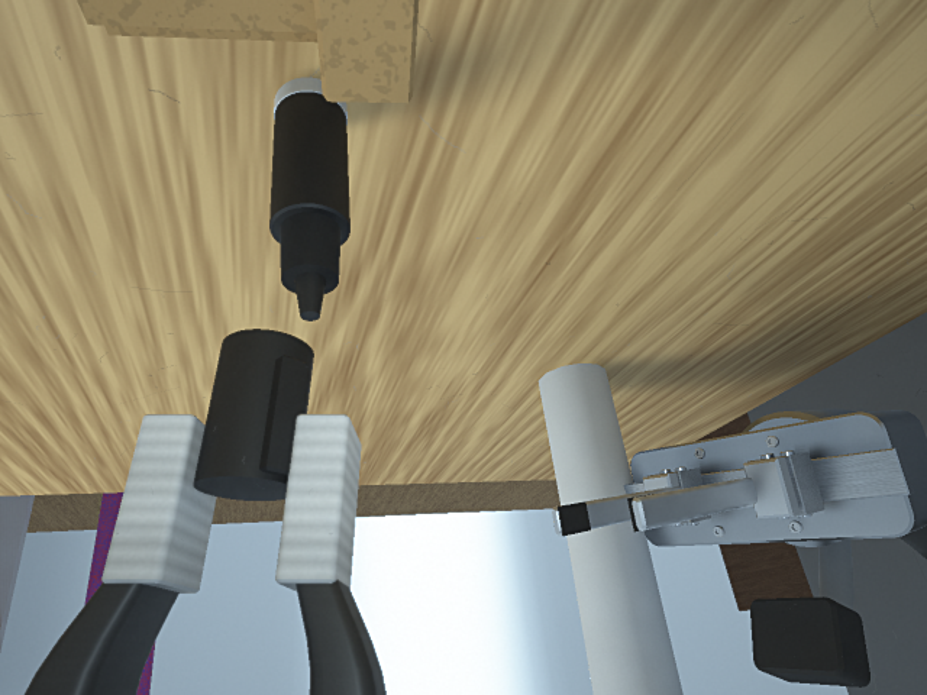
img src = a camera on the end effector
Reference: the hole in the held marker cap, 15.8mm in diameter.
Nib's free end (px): [310, 316]
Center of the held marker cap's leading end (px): [269, 349]
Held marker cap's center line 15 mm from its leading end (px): [257, 419]
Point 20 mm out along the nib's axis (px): [309, 398]
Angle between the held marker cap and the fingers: 0°
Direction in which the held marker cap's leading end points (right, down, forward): [0.00, -0.88, 0.47]
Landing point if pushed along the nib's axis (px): [271, 299]
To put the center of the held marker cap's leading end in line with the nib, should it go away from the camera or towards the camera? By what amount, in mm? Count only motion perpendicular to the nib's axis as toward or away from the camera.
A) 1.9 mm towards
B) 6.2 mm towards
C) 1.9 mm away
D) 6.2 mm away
D
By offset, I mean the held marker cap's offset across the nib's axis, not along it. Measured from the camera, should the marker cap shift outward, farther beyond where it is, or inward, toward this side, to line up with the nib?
Outward
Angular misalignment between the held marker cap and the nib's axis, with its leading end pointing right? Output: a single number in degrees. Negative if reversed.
+6
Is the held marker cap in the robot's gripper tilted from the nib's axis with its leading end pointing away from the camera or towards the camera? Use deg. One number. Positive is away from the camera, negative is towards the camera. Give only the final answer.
-2
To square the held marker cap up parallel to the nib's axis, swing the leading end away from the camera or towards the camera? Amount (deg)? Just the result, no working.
2° away
